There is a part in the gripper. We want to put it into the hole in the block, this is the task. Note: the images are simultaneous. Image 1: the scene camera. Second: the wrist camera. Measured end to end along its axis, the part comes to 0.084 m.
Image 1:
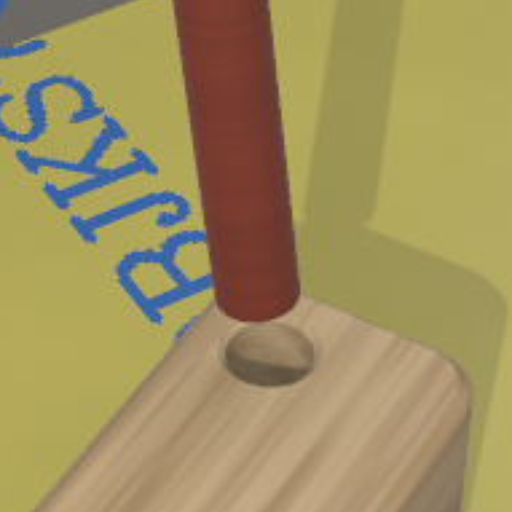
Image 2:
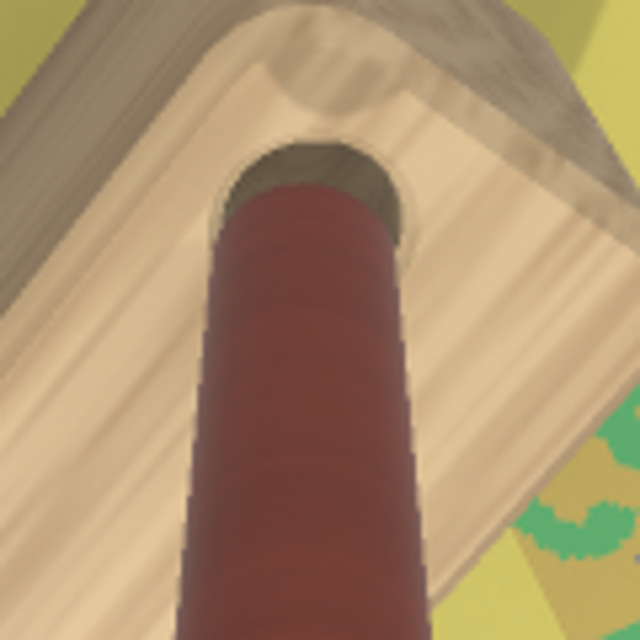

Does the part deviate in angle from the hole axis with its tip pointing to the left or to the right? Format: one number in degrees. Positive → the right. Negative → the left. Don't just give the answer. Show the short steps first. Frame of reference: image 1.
Tip at (258, 298)
30 mm back along its center line: (235, 120)
If it were straight, that would be at (261, 120)
The difference has a component of 26.2 px to the left
At about 8.41 px/mm, that's 26.2 / 8.41 = 3.1 mm
Its rear end leans asin(3.1 / 30) = 6° that way, so its tip points to the right
Answer: +6

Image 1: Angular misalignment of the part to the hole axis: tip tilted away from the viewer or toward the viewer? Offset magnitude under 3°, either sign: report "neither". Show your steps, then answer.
If it were straight, the part would be seen about 45° from end-on
It's seen about 45° from end-on
Its rear end leans 45 - 45 = 0°
Answer: neither

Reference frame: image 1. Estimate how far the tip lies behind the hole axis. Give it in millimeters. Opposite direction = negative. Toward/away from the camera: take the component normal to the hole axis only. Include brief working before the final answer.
Image 1: tip at (258, 298), hole at (270, 348)
Image 2: tip at (303, 260), hole at (314, 230)
Let g be the gap along the axis, d the offset away from image 1's camera, and s the offset to the right in image 1
s ≈ -1.7 mm
In image 1 it looks 6.3 mm out along the axis: 0.69 g + 0.72 d = 6.3
In image 2 it looks 1.6 mm out along the axis: 0.43 g - 0.84 d + 0.34 s = 1.6
Solving: g = 7.7 mm, d = 1.4 mm
Answer: +1.4
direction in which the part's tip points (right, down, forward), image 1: [0.14, 0.76, 0.64]
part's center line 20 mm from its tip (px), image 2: (303, 421)
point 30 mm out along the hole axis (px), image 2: (377, 475)
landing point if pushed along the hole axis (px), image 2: (291, 208)
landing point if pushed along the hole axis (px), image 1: (257, 340)

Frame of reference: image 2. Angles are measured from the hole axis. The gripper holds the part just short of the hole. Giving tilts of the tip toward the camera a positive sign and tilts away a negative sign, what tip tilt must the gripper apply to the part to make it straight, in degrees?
+2°

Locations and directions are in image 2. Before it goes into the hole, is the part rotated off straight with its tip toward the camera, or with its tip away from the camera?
It's rotated with its tip away from the camera.
